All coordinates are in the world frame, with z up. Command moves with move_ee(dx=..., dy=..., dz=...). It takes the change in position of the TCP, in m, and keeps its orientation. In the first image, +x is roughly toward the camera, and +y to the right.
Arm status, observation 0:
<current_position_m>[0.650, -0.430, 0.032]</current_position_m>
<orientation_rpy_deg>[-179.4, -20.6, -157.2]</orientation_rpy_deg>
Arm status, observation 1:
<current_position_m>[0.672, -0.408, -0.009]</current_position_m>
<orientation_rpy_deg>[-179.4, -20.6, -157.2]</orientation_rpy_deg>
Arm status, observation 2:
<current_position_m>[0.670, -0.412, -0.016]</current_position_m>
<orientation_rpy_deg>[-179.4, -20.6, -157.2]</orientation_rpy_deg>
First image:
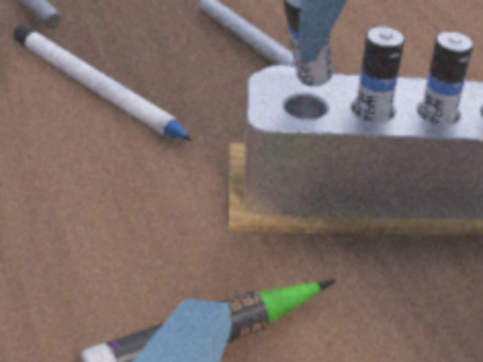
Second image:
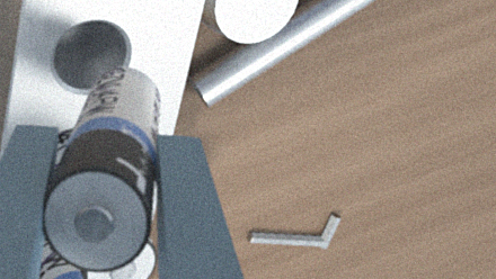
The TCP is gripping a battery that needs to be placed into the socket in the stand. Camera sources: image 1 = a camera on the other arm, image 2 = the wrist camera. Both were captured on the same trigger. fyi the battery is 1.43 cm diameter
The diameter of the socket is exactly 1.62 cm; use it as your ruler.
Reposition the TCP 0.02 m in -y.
move_ee(dx=0.000, dy=-0.020, dz=0.000)
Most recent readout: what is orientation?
[-179.4, -20.6, -157.2]
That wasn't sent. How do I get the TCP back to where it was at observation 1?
move_ee(dx=0.002, dy=0.004, dz=0.007)
